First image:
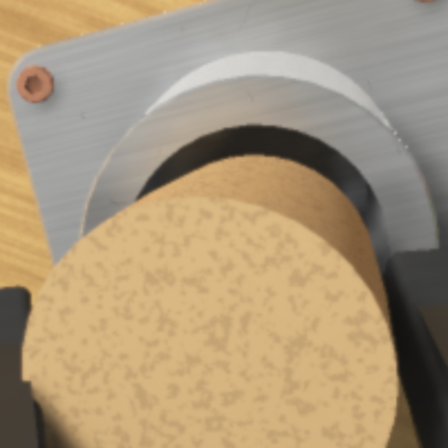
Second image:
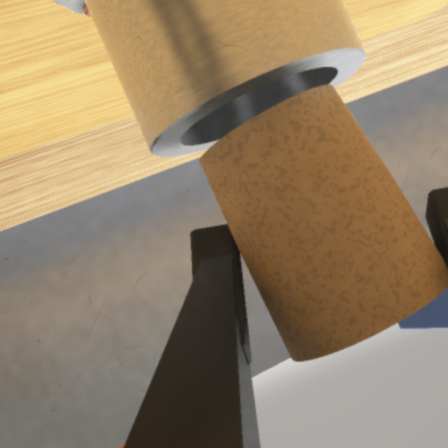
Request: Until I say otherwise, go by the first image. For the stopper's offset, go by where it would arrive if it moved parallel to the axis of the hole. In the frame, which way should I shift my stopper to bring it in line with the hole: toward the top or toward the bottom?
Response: top
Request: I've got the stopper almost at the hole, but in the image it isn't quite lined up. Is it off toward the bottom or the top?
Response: bottom
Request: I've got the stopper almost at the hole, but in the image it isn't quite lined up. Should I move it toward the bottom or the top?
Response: top
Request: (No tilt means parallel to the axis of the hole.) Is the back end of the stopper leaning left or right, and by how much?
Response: Left, 5°
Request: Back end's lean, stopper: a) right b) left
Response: b
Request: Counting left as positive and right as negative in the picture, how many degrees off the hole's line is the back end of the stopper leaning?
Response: 5°
